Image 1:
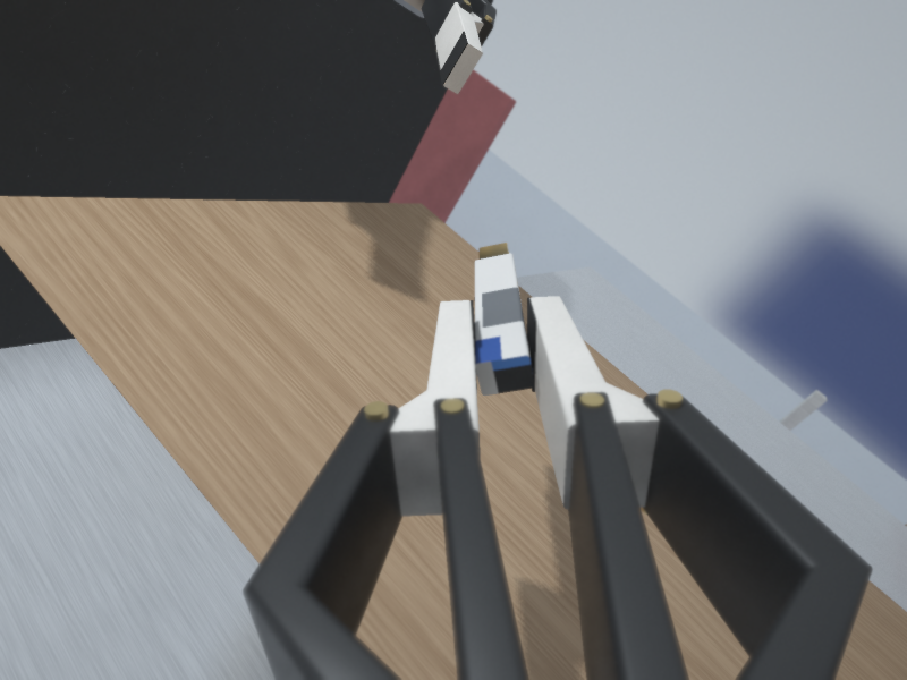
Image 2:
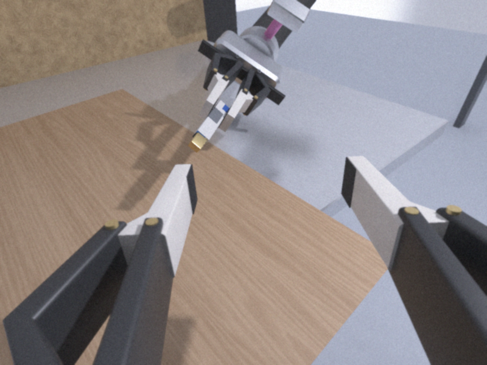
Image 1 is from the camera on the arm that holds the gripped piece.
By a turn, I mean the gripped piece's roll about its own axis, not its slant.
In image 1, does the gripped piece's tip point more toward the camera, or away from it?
Away
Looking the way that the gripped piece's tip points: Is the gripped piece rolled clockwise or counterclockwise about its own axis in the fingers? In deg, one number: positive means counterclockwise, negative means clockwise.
+10
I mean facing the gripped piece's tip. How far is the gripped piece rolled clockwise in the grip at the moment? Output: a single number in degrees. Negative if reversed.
+10
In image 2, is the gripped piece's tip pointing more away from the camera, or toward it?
Toward
